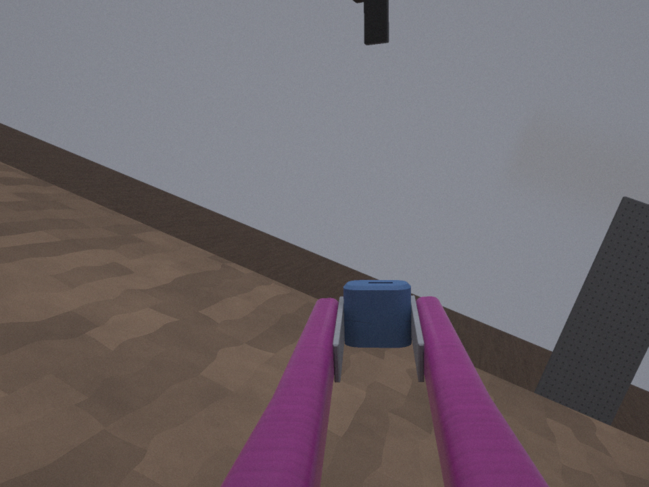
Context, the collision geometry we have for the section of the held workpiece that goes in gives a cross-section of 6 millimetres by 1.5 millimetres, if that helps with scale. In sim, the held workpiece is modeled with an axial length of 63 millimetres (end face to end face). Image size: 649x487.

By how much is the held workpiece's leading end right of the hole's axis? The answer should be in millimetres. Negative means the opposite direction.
0.0

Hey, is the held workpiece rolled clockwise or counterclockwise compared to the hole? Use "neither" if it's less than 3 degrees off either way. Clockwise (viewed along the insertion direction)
clockwise

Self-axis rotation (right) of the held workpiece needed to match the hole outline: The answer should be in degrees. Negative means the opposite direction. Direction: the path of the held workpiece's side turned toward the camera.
17

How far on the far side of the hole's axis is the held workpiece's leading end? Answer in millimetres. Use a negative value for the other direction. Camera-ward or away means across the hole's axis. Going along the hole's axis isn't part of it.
-0.1

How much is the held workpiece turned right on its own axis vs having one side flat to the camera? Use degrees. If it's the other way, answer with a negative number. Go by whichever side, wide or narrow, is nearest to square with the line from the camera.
-19

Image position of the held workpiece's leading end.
(376, 43)

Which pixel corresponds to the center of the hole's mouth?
(380, 282)

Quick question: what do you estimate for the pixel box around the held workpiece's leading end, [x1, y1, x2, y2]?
[364, 41, 388, 45]

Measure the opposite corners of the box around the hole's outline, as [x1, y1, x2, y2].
[368, 281, 392, 283]

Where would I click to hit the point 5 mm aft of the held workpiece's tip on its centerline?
(376, 22)

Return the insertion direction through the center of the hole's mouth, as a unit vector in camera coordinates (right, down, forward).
[0.03, 0.99, 0.11]

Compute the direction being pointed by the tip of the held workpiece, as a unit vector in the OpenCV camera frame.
[0.02, 0.99, 0.11]

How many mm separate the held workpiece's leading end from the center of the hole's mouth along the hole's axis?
60.9 mm

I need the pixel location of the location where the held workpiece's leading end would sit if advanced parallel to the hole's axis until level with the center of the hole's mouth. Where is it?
(380, 282)
